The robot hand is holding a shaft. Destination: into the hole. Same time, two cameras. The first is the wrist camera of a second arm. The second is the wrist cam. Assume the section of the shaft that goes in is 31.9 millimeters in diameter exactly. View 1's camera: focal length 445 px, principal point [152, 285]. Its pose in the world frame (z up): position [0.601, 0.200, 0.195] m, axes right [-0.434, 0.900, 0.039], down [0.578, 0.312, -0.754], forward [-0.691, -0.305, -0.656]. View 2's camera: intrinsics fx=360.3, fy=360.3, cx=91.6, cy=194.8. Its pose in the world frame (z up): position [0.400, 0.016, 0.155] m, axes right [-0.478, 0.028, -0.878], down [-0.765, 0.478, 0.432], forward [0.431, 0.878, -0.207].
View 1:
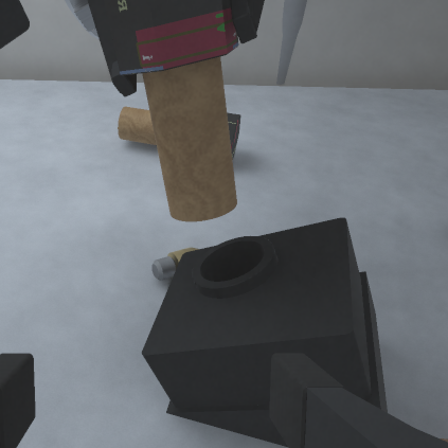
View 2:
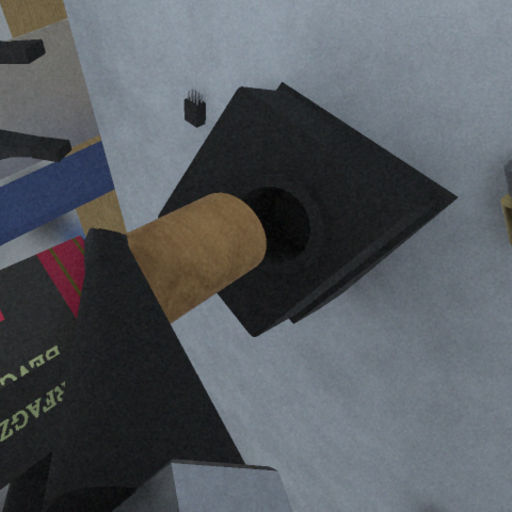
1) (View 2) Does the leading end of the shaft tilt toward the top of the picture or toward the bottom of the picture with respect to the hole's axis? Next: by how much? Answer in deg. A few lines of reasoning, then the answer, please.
Leading end at [227, 231]
50 mm back along its center line: [127, 287]
If it were straight, that would be at [128, 257]
The difference has a component of 29.9 px toward the bottom of the picture
At about 3.26 px/mm, that's 29.9 / 3.26 = 9.2 mm
Its tail end leans asin(9.2 / 50) = 11° that way, so its leading end points toward the top of the picture
Answer: Up, 11 deg

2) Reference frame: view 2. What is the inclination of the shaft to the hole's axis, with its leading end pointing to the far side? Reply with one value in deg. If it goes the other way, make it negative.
-8

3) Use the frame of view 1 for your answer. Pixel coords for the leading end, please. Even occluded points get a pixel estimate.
[203, 207]

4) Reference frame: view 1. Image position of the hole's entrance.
[231, 260]

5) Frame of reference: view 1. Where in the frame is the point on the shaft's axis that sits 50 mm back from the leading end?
[185, 95]

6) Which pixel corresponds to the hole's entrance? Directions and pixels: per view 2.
[269, 224]

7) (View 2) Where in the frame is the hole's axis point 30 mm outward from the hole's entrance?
[227, 235]

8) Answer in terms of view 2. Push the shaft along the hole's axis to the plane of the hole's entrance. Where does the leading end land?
[273, 220]

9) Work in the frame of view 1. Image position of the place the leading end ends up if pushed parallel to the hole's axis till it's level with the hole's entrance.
[226, 261]

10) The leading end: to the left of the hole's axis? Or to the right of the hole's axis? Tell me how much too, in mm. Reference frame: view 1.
Left, 2.6 mm

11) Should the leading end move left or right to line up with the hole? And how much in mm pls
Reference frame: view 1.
Right, 2.6 mm
